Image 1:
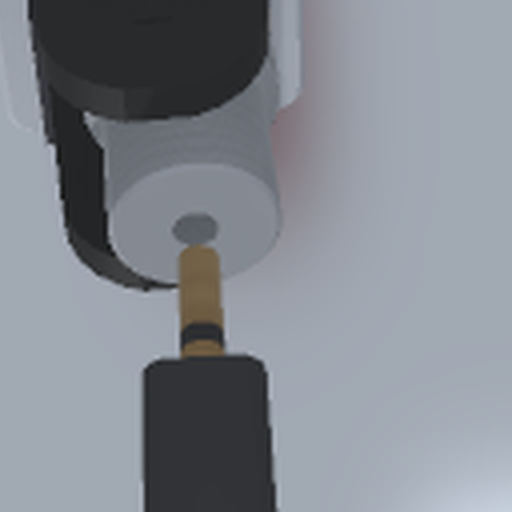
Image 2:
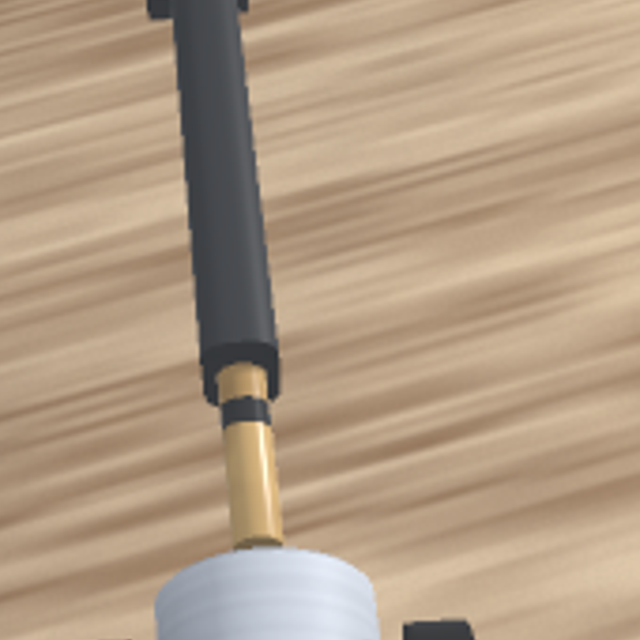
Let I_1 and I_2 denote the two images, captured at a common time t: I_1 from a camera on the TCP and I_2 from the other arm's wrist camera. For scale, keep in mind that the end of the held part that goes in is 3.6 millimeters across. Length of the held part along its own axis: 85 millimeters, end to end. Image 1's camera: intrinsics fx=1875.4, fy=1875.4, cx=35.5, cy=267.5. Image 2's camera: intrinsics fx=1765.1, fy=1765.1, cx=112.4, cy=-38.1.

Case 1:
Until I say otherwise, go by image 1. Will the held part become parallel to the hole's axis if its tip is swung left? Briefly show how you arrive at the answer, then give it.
Tip at [198, 259]
20 mm back along its center line: [207, 450]
If it were straight, that would be at [219, 451]
The difference has a component of 12.1 px left
At about 13.32 px/mm, that's 12.1 / 13.32 = 0.9 mm
Its tail end leans asin(0.9 / 20) = 3° that way, so its tip points right
Answer: yes
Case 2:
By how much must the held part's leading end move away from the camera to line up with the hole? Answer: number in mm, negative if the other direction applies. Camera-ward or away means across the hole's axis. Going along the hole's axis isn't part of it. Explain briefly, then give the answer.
Image 1: tip at [198, 259], hole at [195, 229]
Image 2: tip at [258, 547], hole at [263, 596]
Let g be the gap along the axis, d the offset away from image 1's camera, and s the offset to the right in image 1
s ≈ 0.0 mm
In image 1 it looks 2.4 mm out along the axis: 0.72 g + 0.69 d = 2.4
In image 2 it looks -0.1 mm across the axis (right is positive): 1.0 d - 0.03 s = -0.1
Solving: g = 3.4 mm, d = -0.1 mm
Answer: +0.1
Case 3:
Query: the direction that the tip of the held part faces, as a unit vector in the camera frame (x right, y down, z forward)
[0.03, -0.72, 0.69]
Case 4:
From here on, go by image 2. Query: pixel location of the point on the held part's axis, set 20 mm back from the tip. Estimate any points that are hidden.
[233, 294]
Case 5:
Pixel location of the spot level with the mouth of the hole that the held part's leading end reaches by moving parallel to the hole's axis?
[262, 596]
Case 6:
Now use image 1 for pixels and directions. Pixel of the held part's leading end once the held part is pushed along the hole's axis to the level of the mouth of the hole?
[195, 228]
